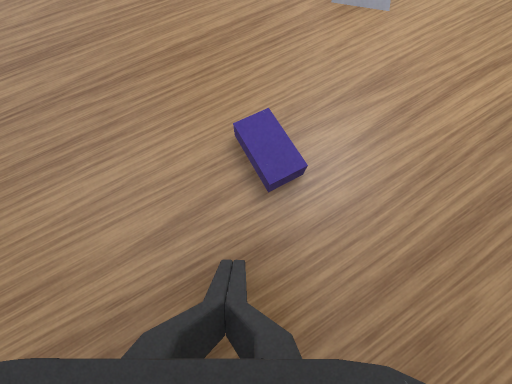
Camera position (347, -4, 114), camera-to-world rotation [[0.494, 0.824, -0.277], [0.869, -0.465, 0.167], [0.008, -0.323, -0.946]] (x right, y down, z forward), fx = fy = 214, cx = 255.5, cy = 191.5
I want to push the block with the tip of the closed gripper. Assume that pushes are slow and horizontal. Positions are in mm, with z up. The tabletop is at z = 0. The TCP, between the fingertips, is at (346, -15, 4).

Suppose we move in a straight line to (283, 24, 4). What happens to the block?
It slides, and turns clockwise by about 20° (seen from above).
